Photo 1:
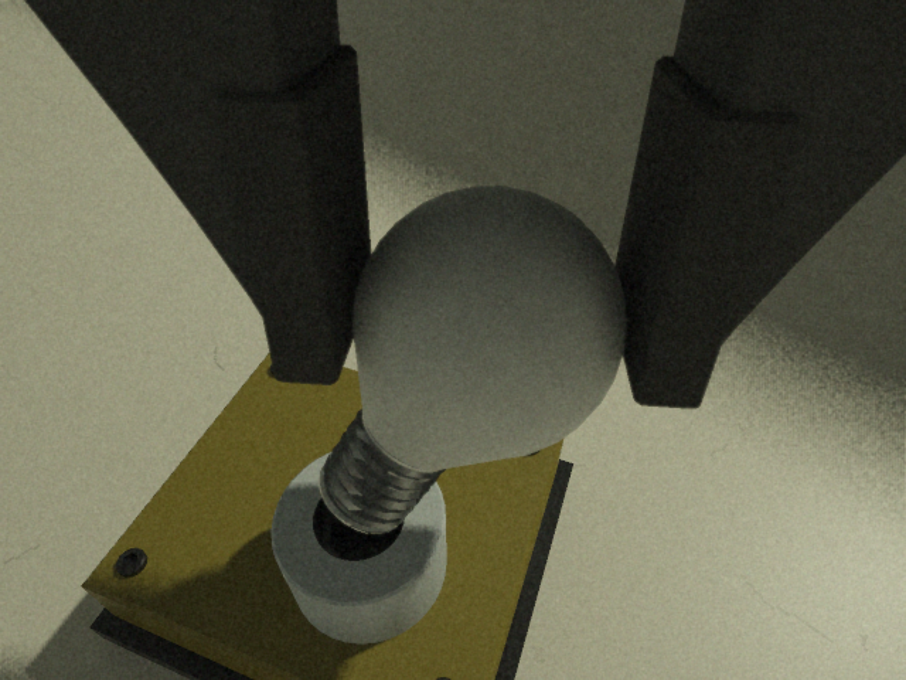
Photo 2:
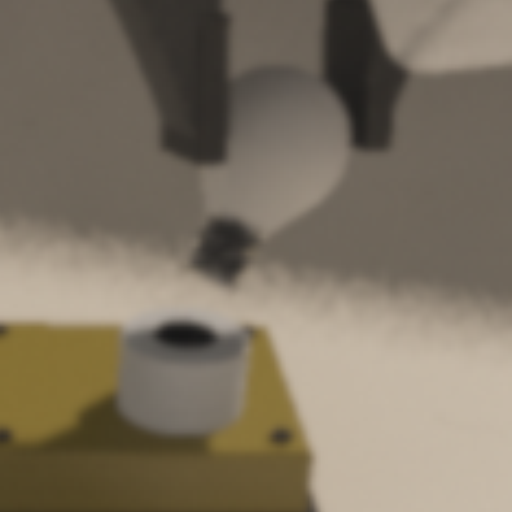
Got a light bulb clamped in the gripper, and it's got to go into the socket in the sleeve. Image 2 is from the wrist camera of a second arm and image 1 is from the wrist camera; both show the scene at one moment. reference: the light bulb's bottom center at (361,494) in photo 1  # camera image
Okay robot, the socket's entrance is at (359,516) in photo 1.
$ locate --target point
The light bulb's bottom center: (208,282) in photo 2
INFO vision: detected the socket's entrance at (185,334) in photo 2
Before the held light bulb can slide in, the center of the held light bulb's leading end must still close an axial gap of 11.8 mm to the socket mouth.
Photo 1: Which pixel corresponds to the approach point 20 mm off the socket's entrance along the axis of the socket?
(339,432)

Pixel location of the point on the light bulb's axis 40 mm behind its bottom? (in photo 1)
(562,222)

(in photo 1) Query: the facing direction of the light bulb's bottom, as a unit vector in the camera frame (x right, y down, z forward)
[-0.53, 0.73, 0.43]

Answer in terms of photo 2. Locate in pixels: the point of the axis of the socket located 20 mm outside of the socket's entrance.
(194,234)

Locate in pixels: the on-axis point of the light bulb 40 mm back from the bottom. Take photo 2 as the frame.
(303,78)

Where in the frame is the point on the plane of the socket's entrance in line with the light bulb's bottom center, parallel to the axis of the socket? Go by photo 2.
(203,339)

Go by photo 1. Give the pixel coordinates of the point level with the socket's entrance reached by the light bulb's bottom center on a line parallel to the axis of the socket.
(371,538)

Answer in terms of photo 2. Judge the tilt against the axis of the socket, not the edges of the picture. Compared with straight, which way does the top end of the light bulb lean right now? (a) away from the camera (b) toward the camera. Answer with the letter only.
a

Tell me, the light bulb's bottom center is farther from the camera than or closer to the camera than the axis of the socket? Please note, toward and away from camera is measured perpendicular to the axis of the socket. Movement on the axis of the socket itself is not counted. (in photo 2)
closer

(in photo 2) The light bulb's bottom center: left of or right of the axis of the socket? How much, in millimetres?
right, 3 mm

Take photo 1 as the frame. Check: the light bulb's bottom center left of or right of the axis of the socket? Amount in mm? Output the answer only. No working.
right, 1 mm

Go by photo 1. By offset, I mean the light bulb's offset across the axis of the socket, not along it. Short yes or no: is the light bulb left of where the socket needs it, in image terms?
No
